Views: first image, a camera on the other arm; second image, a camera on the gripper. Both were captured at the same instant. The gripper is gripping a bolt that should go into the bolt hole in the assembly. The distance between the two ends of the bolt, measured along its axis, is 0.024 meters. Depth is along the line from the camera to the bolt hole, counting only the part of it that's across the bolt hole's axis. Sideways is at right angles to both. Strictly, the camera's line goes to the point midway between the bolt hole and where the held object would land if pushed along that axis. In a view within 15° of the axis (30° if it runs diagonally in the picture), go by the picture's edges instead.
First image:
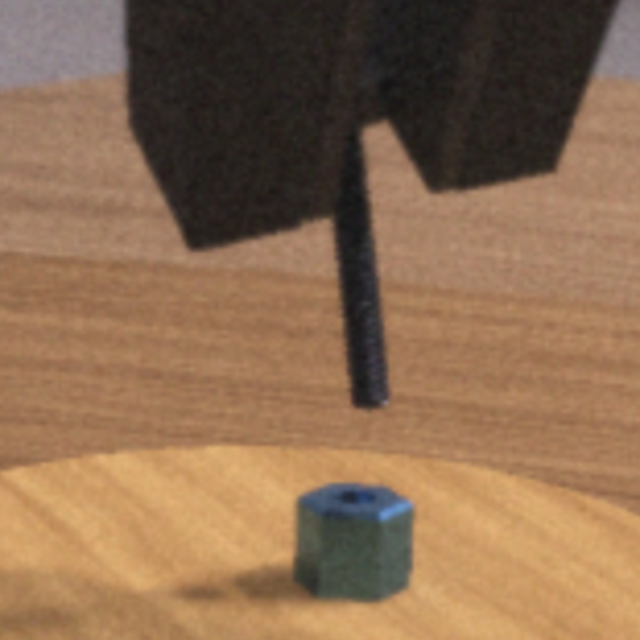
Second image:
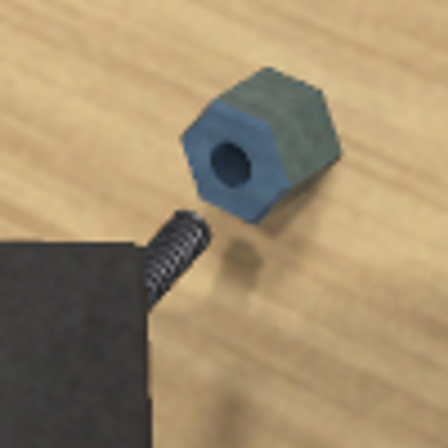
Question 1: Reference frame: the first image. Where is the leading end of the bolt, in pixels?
(370, 402)
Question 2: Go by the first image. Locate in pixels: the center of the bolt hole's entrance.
(354, 497)
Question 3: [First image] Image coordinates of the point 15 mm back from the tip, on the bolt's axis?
(350, 202)
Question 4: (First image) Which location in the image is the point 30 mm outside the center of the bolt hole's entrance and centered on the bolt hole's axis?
(363, 88)
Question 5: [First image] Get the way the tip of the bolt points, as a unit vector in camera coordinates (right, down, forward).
[0.15, 0.85, 0.51]
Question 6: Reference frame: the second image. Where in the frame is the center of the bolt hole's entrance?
(230, 165)
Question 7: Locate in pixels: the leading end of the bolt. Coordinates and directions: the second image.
(192, 228)
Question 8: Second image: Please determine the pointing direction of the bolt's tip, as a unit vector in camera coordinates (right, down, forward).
[0.54, -0.40, 0.74]
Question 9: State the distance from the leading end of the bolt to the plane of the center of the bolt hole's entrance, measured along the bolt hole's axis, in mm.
7.8 mm
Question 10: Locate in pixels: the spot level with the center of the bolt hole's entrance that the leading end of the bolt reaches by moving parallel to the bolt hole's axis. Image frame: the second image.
(262, 181)
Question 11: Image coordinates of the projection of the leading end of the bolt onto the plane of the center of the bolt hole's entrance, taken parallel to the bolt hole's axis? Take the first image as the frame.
(367, 507)
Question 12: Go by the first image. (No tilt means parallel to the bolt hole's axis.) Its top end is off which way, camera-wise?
Toward the camera.
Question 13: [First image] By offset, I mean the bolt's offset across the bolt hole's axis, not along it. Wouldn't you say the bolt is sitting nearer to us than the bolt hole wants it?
Yes
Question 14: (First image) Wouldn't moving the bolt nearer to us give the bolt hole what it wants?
No
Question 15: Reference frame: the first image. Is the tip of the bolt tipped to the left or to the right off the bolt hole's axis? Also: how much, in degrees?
right, 7°
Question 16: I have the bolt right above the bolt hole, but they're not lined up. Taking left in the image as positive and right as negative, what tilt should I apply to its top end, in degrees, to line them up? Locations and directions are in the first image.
-7°
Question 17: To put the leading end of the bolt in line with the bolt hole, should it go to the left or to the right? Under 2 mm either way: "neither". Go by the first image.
neither
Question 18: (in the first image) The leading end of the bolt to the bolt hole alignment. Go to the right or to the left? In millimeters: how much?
left, 1.0 mm
